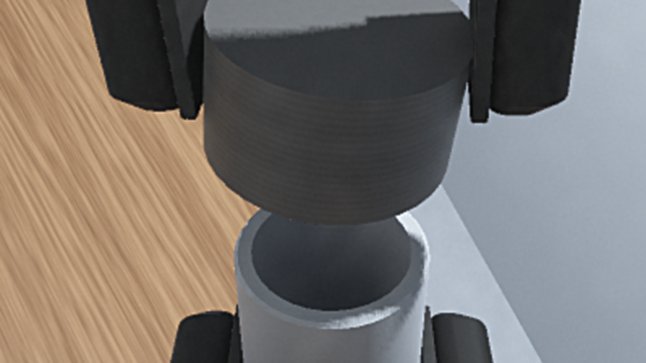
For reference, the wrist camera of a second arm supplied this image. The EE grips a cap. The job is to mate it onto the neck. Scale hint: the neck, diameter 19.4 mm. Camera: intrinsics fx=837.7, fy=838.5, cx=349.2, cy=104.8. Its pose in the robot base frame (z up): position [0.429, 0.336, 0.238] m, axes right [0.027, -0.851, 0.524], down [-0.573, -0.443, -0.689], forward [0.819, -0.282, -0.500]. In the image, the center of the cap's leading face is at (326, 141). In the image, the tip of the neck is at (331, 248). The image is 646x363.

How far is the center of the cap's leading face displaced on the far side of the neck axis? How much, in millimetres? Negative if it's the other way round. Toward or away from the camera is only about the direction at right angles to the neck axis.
2.7

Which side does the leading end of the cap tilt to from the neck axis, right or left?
Left

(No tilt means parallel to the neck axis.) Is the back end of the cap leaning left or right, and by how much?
Right, 6°

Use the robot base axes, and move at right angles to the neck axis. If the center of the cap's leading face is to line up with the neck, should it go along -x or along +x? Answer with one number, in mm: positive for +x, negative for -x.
-2.6

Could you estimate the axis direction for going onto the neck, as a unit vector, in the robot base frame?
[0.02, -0.51, -0.86]

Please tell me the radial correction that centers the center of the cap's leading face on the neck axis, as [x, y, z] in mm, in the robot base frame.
[-2.6, -0.5, 0.3]
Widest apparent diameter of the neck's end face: 195 px
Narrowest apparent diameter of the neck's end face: 142 px
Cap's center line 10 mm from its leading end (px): (337, 51)
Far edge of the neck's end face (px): (331, 183)
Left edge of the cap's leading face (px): (203, 132)
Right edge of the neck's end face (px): (429, 247)
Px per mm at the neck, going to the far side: 7.3
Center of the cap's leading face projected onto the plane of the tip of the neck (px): (327, 229)
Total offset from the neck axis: 2.7 mm
